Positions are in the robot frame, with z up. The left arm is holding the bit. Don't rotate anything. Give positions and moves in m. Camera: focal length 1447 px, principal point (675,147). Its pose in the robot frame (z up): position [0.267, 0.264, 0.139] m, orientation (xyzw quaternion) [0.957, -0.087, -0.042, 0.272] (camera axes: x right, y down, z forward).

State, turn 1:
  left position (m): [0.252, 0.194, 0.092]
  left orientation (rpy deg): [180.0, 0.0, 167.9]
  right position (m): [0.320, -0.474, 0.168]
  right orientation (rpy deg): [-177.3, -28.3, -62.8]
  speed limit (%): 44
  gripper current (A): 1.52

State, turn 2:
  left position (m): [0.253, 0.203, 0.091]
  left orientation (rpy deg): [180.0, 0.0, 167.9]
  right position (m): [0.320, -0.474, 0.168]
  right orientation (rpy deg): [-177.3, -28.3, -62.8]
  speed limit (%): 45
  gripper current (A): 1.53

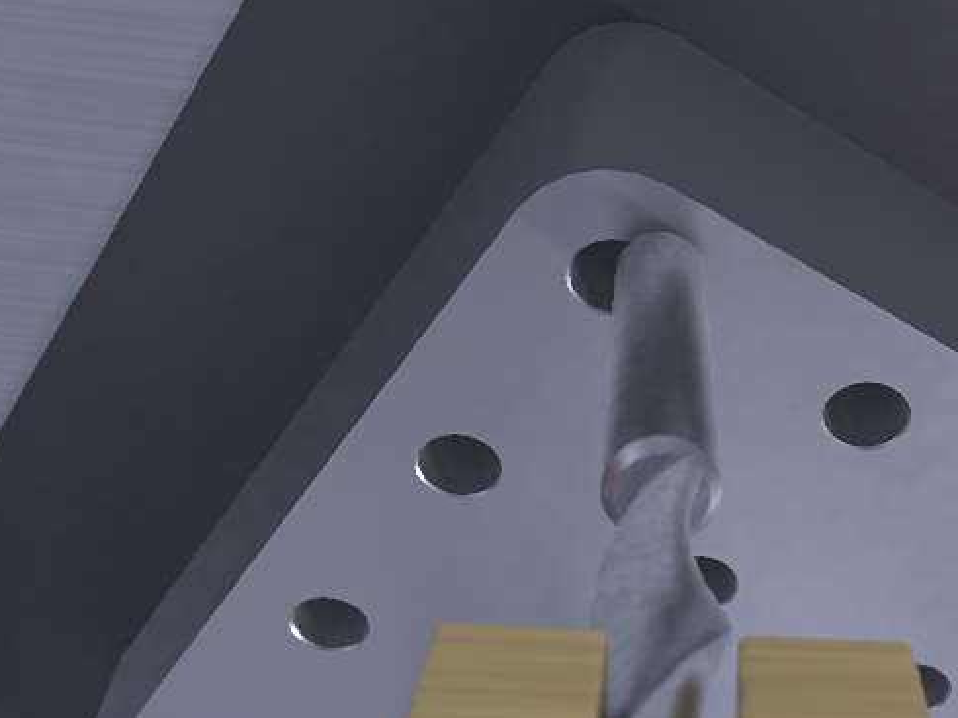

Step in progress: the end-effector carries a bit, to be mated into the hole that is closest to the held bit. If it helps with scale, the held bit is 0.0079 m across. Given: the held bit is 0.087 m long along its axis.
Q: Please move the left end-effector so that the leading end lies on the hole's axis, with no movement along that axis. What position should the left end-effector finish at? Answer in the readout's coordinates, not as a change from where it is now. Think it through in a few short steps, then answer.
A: Now at [0.253, 0.203, 0.091]
Move by [-0.004, -0.001, 0.000]
x: 0.253 - 0.004 = 0.249
y: 0.203 - 0.001 = 0.202
z: 0.091 + 0.000 = 0.091
=> [0.249, 0.202, 0.091]
